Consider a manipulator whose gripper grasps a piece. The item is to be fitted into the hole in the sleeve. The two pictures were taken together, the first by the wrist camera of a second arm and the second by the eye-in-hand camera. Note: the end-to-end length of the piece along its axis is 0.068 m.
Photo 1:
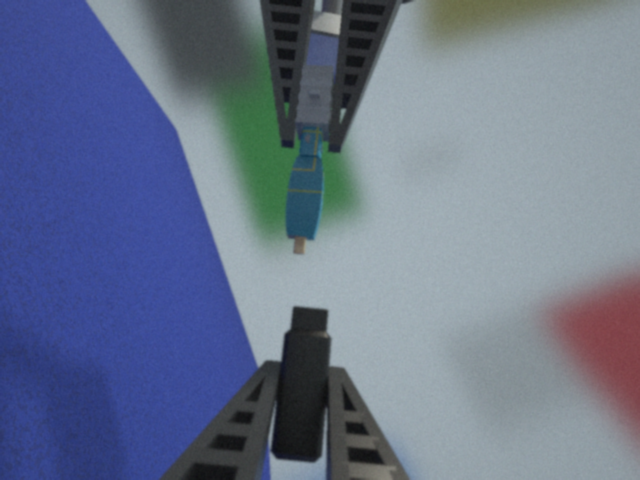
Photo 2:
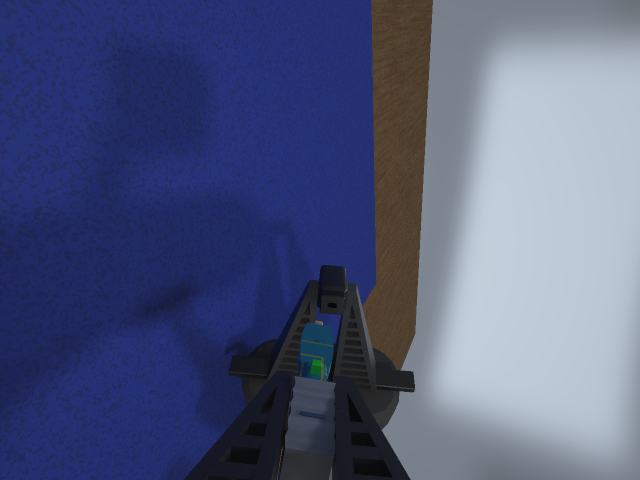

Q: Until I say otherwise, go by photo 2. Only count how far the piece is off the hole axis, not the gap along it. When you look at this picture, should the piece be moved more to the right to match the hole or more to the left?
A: right
